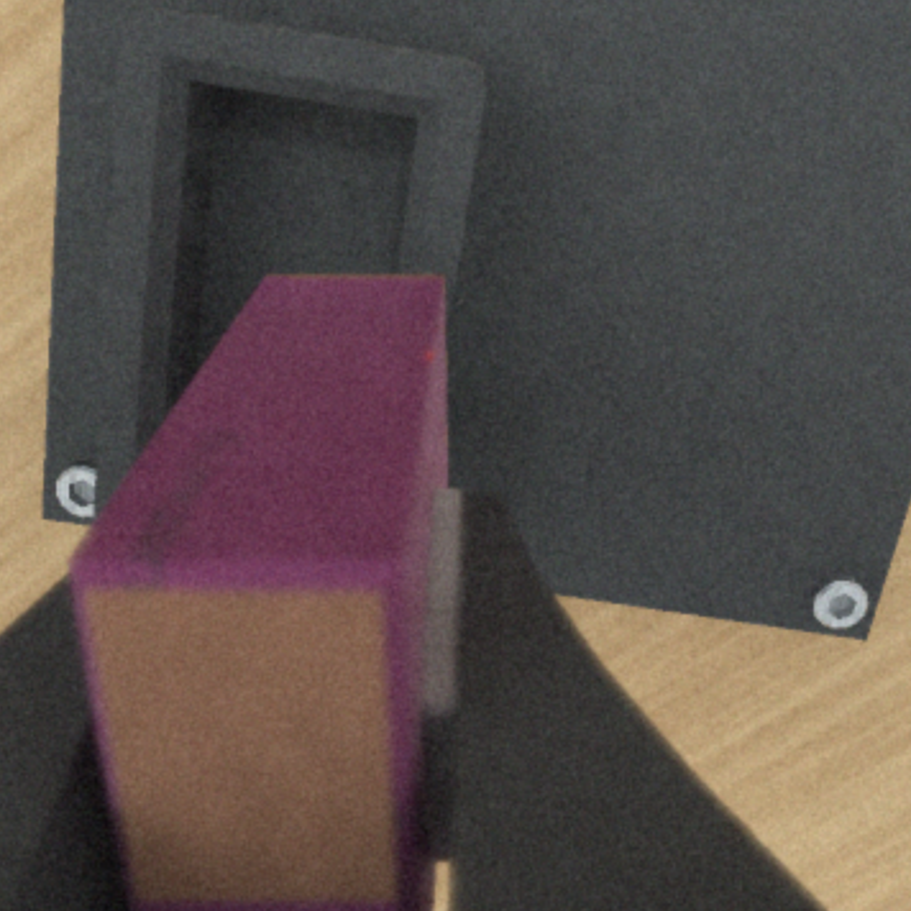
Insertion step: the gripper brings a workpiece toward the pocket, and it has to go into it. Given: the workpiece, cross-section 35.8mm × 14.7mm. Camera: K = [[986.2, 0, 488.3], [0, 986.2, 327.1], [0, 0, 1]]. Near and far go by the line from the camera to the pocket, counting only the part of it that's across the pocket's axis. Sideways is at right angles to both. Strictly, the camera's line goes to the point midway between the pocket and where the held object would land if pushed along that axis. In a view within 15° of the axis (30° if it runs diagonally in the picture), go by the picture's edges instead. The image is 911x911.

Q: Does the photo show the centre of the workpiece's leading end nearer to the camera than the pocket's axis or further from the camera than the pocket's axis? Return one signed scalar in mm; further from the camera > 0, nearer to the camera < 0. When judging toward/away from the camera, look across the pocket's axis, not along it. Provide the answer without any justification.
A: 5.5

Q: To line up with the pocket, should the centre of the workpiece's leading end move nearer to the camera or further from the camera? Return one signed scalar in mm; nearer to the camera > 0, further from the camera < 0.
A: 5.5

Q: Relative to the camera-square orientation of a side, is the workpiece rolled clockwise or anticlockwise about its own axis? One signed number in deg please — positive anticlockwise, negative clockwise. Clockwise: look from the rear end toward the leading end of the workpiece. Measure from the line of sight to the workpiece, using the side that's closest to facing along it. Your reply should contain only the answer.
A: 15

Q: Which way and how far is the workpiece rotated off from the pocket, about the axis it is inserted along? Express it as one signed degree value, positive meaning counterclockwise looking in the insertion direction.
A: +9°

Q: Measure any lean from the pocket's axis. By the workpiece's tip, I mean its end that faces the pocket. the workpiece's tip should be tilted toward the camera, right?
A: no

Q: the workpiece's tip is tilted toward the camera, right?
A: yes

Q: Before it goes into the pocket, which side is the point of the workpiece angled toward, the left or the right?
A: It's angled toward the left.

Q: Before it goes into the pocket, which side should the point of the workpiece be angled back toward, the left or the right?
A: It should be angled back toward the right.

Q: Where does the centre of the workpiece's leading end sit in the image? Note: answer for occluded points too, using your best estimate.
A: (366, 461)

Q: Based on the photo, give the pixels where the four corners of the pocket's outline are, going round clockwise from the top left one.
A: (183, 81), (417, 120), (357, 539), (150, 508)

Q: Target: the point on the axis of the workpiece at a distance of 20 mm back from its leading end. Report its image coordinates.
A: (333, 598)

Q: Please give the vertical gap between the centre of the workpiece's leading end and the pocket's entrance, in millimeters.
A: 7.3

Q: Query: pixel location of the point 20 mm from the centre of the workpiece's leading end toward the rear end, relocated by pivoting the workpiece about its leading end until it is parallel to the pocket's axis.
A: (332, 579)

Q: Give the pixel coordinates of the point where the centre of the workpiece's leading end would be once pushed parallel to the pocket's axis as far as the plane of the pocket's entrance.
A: (375, 430)

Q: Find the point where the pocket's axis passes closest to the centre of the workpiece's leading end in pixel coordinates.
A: (258, 349)
